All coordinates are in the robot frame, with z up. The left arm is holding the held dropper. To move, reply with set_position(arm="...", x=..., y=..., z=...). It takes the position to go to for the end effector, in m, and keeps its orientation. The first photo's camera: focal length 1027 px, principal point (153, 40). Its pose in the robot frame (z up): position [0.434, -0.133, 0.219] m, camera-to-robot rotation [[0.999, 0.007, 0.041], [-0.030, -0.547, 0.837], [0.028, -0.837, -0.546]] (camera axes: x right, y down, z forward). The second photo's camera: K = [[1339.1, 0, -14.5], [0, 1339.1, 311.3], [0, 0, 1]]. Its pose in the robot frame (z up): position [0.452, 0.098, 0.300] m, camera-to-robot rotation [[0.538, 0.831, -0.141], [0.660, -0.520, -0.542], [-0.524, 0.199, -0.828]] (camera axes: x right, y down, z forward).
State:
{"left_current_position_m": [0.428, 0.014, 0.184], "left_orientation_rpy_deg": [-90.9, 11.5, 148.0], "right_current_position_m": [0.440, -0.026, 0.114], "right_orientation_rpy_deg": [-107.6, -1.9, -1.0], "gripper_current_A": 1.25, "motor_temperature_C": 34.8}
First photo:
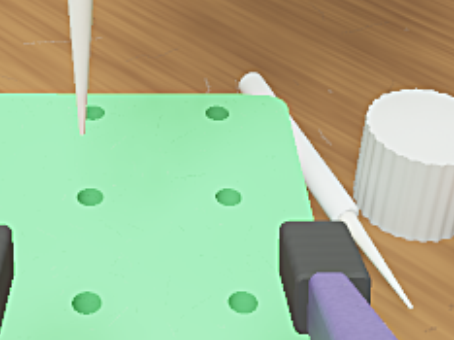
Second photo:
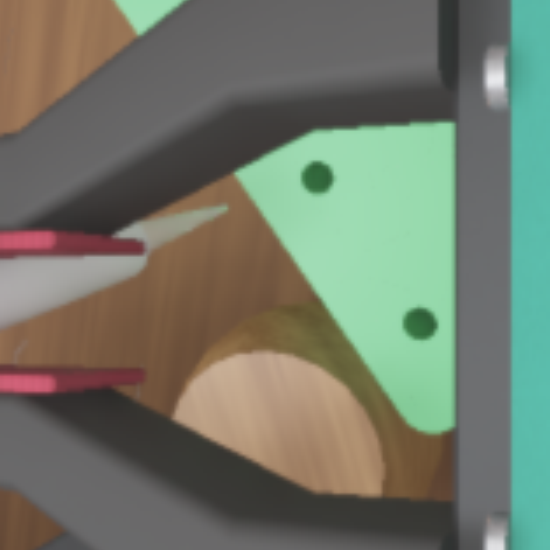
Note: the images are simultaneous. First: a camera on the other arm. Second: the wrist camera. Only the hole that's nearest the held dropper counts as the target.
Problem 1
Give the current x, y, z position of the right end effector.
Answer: [0.440, -0.026, 0.114]
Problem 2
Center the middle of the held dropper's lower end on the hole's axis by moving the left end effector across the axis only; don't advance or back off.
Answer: set_position(arm="left", x=0.429, y=0.014, z=0.184)
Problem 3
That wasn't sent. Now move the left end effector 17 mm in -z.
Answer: set_position(arm="left", x=0.428, y=0.014, z=0.167)
